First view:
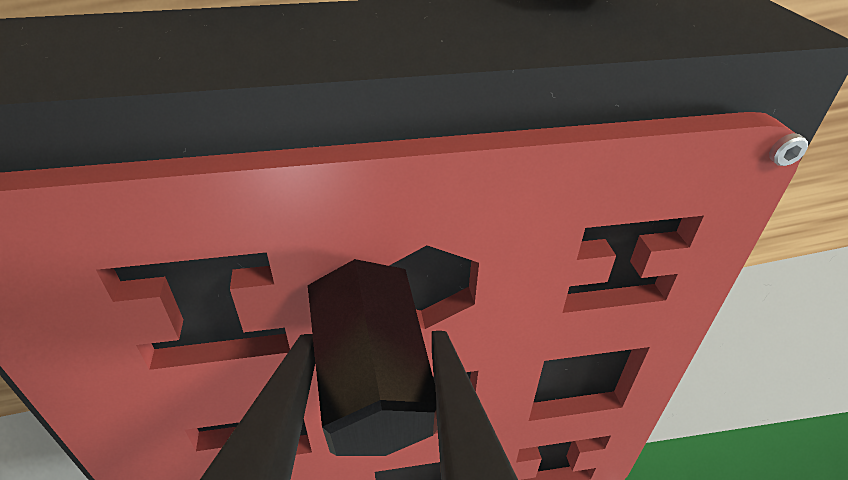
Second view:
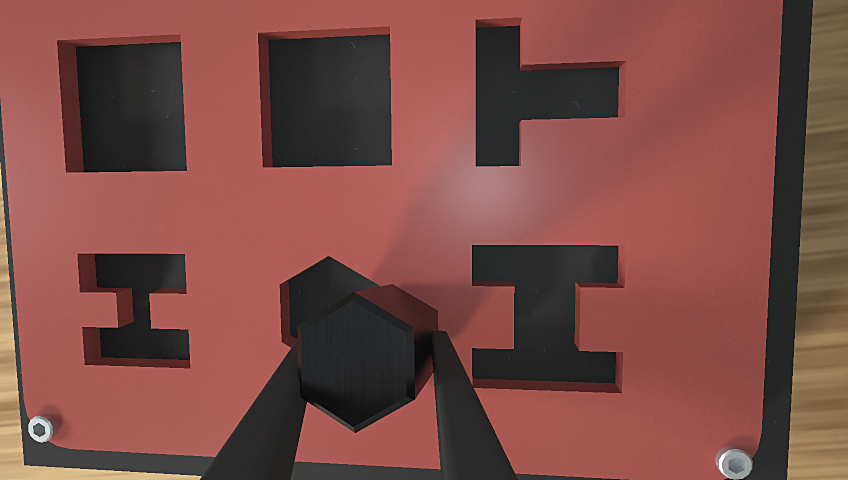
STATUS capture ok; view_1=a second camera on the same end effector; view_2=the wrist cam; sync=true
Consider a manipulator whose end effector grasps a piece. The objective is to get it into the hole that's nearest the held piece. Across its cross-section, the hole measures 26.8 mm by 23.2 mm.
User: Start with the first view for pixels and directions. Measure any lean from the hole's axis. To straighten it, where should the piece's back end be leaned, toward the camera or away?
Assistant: It should be leaned toward the camera.

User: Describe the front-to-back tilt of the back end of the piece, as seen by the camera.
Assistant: Leaning away from the camera

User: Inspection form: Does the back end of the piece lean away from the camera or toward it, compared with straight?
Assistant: The back end leans 8.0° away from the camera.

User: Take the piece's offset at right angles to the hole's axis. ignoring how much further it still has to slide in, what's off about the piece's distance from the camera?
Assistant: it's too close

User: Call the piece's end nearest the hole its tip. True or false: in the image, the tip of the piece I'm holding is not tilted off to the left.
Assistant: False

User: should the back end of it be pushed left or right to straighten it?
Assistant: left

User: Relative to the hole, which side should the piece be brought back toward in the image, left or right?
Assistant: Right
